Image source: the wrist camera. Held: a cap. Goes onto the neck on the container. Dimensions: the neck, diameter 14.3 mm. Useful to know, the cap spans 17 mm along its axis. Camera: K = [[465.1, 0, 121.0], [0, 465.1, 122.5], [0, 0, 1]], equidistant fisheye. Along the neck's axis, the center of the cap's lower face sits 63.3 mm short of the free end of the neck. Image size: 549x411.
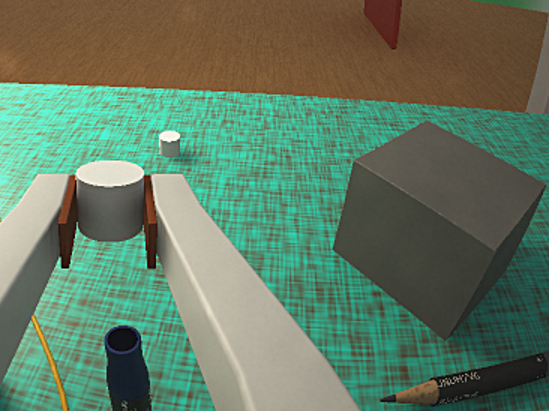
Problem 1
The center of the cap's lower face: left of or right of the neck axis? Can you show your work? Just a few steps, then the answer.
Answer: Bottom at (110, 226), neck at (122, 339)
Gap along the axis ≈ 63.3 mm
Pushed straight on, it lands at (126, 350)
Its miss has a component of 2.3 px right
Scale that way ≈ 2.64 px/mm
Offset = 2.3 / 2.64 = 0.9 mm
Answer: Right

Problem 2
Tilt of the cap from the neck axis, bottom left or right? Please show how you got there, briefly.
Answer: Bottom at (110, 226)
10 mm back along its center line: (110, 194)
If it were straight, that would be at (107, 198)
The difference has a component of 3.5 px right
At about 3.64 px/mm, that's 3.5 / 3.64 = 1.0 mm
Its tail end leans asin(1.0 / 10) = 6° that way, so its bottom points left
Answer: Left

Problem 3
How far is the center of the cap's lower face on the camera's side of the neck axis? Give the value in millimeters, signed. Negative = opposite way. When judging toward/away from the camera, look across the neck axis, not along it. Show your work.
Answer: Bottom at (110, 226), neck at (122, 339)
Gap along the axis ≈ 63.3 mm
Pushed straight on, it lands at (126, 350)
Its miss has a component of 11.0 px closer to the camera
Scale that way ≈ 2.09 px/mm
Offset = 11.0 / 2.09 = 5.3 mm
Answer: +5.3

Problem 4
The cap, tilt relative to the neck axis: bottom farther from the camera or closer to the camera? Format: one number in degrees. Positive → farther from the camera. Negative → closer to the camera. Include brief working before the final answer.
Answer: If it were straight, the cap would be seen about 49° from end-on
It's seen about 61° from end-on
Its tail end leans 61 - 49 = 12° farther from the camera, so its bottom points closer to the camera
Answer: -12
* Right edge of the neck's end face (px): (140, 336)
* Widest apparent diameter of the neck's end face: 37 px
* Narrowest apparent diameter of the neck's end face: 29 px
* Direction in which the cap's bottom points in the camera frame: [0.00, 0.96, 0.29]
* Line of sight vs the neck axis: 35°
